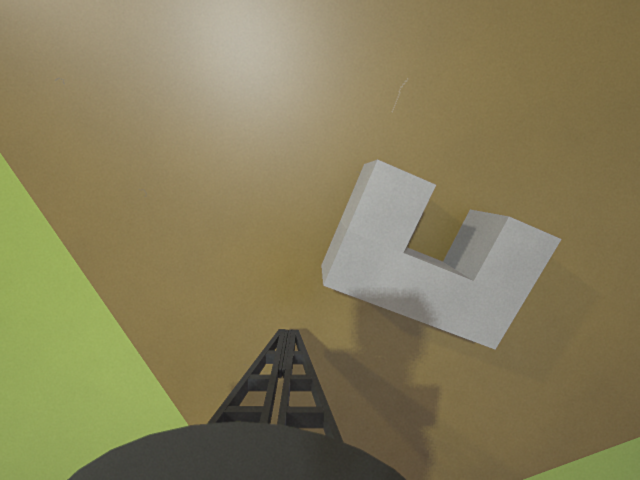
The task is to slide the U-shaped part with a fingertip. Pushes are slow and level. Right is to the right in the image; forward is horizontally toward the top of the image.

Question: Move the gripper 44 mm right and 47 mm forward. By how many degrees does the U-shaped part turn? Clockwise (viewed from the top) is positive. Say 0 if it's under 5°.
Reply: 30

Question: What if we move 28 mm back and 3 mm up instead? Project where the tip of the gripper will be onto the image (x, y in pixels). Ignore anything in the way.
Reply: [289, 390]

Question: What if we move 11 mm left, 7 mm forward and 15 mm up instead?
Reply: [257, 337]
